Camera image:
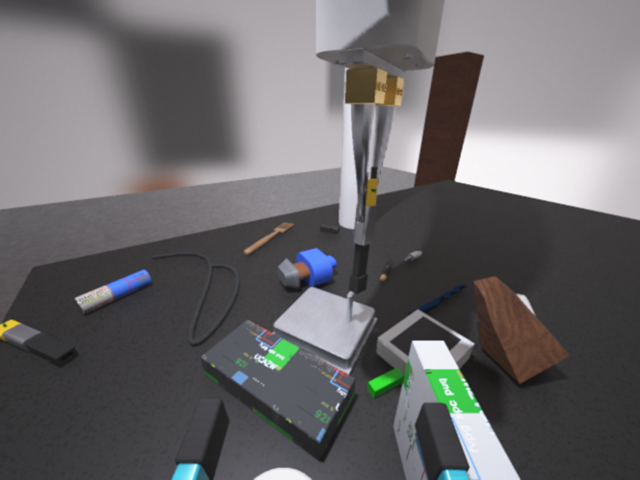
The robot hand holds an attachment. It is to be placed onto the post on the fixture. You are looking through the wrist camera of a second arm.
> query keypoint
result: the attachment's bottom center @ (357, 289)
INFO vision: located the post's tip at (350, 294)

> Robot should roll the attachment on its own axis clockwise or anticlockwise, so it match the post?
anticlockwise
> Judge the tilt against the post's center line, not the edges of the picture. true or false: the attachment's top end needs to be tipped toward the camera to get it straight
true
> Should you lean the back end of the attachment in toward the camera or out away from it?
toward
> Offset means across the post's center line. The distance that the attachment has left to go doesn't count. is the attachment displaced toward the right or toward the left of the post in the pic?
toward the right
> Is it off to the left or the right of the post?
right
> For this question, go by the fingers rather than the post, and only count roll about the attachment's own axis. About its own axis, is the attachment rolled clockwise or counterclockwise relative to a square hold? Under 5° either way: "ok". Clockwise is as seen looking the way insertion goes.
clockwise
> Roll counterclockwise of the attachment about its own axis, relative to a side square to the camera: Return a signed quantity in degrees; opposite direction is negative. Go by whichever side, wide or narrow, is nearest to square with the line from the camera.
-35.7
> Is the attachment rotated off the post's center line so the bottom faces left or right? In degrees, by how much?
1.3° left
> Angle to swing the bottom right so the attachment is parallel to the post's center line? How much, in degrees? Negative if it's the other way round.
+1.3
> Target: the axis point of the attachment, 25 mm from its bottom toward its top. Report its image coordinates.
(360, 262)
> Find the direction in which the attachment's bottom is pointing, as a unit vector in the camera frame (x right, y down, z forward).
[-0.05, 0.94, 0.32]
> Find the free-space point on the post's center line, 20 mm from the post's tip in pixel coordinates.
(352, 274)
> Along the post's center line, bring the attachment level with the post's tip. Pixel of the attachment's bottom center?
(356, 294)
